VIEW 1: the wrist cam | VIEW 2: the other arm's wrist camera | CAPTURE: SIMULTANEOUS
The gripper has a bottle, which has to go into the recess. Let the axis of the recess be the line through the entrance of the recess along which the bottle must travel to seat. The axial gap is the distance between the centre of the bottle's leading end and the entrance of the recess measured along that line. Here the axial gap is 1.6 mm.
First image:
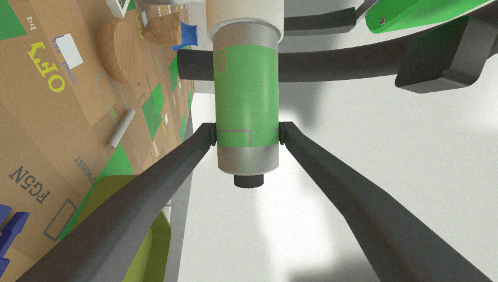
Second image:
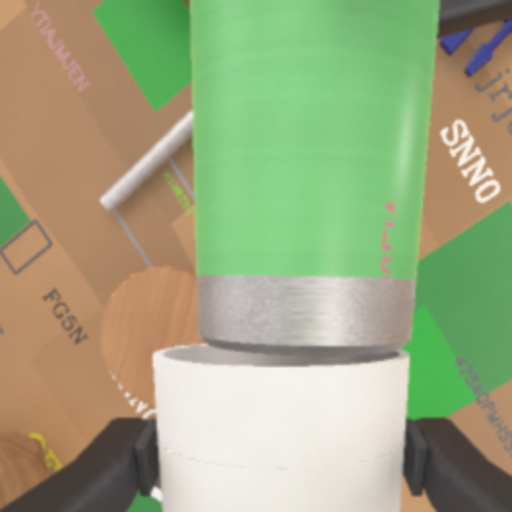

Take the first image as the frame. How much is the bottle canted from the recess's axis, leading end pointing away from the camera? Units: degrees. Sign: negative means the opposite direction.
1
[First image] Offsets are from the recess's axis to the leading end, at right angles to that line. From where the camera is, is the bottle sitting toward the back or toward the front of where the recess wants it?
front
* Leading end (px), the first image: [245, 38]
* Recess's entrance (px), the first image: [245, 38]
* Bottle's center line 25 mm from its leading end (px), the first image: [246, 74]
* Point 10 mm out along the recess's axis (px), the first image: [245, 53]
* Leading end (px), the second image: [303, 344]
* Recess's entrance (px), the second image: [281, 352]
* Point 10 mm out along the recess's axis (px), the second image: [281, 304]
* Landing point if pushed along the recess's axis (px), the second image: [303, 351]
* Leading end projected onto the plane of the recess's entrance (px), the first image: [245, 35]
